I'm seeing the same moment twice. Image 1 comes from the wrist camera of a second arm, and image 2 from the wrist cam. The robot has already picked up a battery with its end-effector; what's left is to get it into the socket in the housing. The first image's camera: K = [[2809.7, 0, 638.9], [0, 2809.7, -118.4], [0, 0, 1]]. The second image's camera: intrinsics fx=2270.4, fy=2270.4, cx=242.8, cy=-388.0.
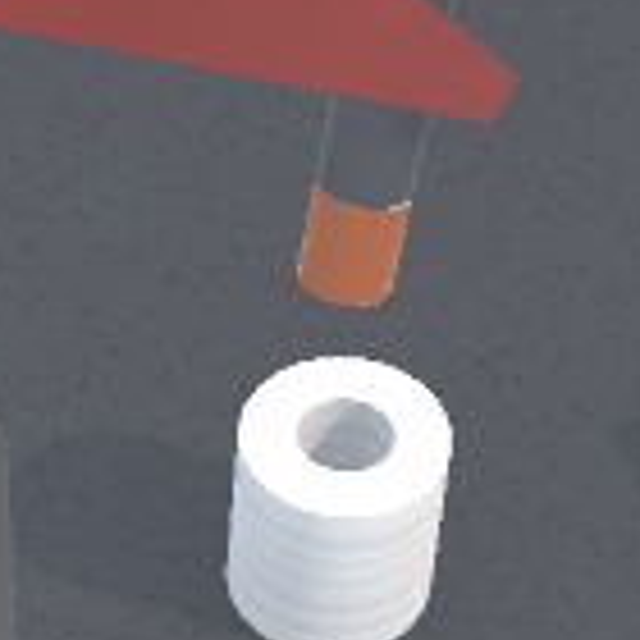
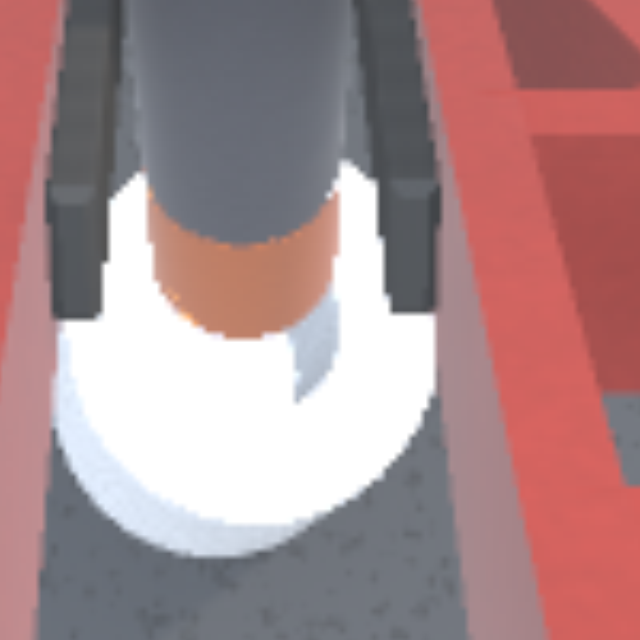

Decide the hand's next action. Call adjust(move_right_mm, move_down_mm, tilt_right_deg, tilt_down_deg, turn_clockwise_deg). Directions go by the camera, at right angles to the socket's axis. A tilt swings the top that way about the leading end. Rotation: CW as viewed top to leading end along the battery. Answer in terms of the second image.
adjust(3.3, 0.1, 7, 13, 0)
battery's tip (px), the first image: (343, 282)
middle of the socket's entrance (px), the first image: (345, 432)
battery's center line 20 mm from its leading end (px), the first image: (377, 122)
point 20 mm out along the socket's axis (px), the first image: (360, 304)
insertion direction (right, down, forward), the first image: [-0.14, 0.81, 0.57]
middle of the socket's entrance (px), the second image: (256, 320)
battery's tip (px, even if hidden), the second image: (243, 250)
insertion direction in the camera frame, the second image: [-0.12, 0.46, 0.88]
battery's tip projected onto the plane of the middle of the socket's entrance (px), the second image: (204, 317)
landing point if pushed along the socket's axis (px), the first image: (329, 413)

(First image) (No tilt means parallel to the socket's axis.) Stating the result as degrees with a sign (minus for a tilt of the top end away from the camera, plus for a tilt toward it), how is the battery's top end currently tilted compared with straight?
-14°

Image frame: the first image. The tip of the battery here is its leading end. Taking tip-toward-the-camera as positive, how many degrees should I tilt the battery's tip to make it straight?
-14 degrees
